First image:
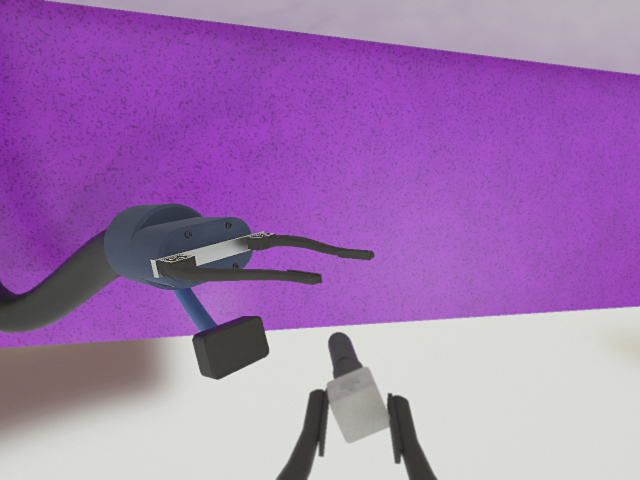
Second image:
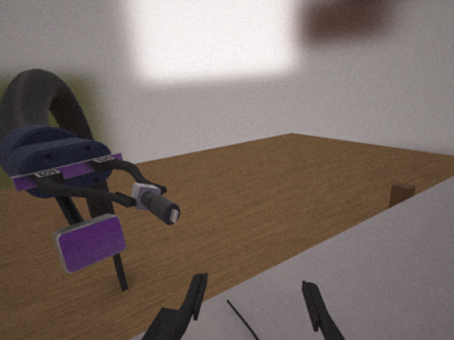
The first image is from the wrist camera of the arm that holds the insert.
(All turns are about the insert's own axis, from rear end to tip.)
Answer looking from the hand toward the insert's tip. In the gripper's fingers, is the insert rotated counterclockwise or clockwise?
Counterclockwise
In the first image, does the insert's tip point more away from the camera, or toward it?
Away
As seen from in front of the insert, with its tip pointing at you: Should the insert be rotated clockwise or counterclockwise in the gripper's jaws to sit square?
Counterclockwise
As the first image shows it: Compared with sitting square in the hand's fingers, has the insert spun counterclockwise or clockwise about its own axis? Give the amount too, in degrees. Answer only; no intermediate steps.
24 degrees counterclockwise
